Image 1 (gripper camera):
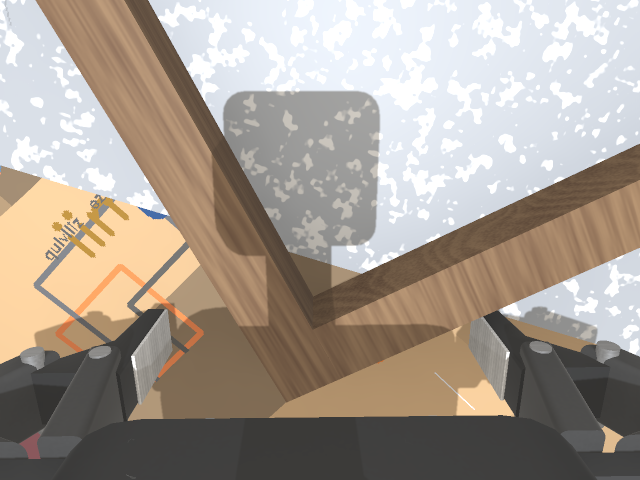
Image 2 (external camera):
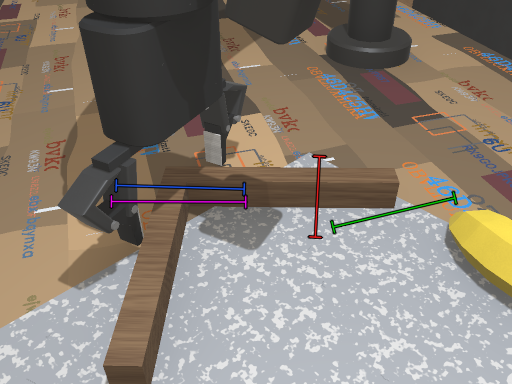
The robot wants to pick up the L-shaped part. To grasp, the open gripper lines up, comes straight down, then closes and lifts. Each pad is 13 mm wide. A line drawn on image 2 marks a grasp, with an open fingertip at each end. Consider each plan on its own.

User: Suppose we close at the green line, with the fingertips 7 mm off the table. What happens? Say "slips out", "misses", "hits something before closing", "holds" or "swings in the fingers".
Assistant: misses

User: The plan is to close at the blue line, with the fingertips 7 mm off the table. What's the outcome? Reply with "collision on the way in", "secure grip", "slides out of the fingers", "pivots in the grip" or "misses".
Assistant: collision on the way in

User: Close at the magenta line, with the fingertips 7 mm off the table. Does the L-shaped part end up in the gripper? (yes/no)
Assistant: no
